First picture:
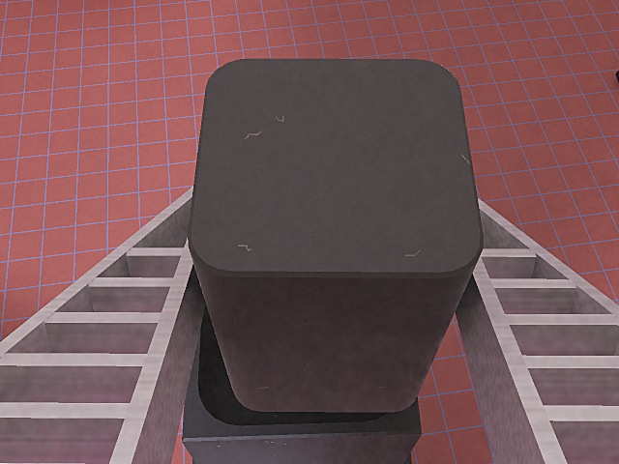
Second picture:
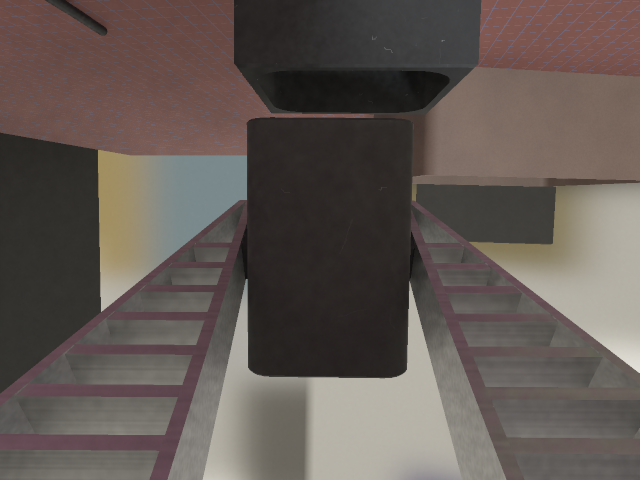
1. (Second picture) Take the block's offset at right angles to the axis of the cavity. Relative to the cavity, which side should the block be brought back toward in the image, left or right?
Right

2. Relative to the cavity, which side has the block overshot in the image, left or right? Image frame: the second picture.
Left

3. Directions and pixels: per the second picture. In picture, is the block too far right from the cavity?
No

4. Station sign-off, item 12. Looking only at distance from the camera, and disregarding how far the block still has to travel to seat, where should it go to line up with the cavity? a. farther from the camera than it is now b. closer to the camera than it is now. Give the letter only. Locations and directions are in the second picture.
a

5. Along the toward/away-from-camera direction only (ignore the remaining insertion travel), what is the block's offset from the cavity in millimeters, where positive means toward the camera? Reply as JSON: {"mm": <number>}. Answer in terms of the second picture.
{"mm": 2.8}
